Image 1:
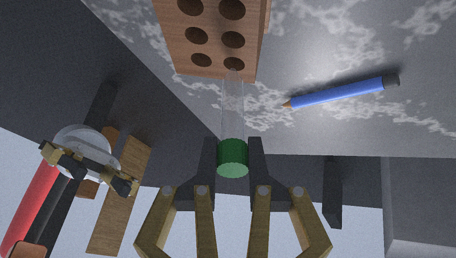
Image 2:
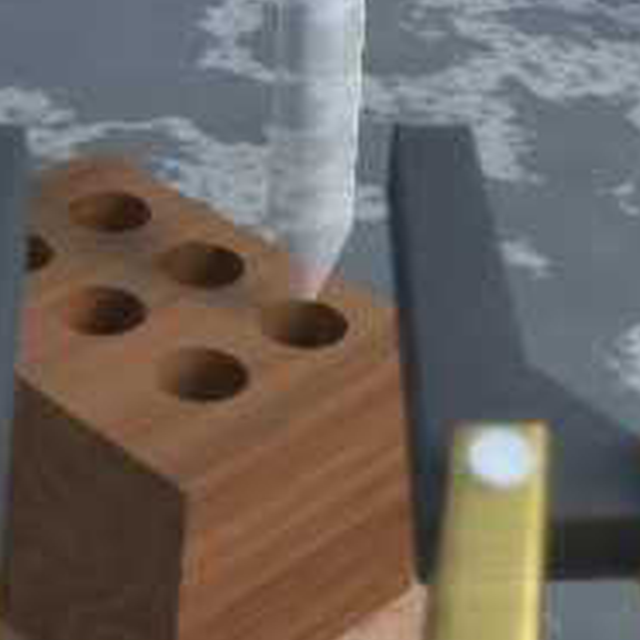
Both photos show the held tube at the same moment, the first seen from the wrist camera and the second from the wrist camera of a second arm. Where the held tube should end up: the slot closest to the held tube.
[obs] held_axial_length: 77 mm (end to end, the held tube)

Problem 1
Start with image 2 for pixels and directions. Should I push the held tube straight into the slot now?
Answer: No. Tilt the held tube's rear end 3 deg right and 16 deg to the near side, pivoting on its tip. Then slide it straight in.

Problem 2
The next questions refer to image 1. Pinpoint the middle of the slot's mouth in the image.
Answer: (234, 64)

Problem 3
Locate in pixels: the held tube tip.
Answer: (232, 69)

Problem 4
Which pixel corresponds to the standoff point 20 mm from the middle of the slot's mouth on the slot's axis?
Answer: (228, 88)

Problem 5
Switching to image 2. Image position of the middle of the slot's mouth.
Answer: (301, 323)

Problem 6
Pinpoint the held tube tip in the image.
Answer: (304, 298)

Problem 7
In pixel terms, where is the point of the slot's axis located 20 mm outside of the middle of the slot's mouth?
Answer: (314, 214)

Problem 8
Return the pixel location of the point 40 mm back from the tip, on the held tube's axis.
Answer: (319, 49)

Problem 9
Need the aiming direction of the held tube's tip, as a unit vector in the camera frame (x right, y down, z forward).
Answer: [-0.05, 0.99, 0.16]

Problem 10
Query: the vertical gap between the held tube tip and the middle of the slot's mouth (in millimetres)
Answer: 4.6 mm

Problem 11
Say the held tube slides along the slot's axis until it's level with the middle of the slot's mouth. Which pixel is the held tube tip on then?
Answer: (301, 322)

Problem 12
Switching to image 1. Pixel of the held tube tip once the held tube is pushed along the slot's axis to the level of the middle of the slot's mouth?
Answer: (234, 64)
